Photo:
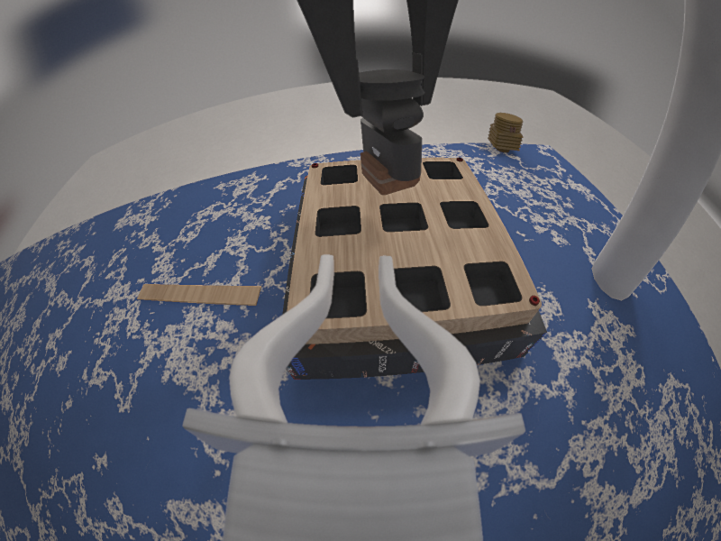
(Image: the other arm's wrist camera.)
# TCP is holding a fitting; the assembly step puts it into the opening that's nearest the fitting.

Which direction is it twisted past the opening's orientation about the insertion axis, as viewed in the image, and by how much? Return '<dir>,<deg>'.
counterclockwise,21

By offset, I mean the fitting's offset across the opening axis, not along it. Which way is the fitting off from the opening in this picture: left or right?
left

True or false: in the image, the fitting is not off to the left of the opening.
False

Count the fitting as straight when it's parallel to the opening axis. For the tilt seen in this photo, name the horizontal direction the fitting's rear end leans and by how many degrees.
Left, 2°
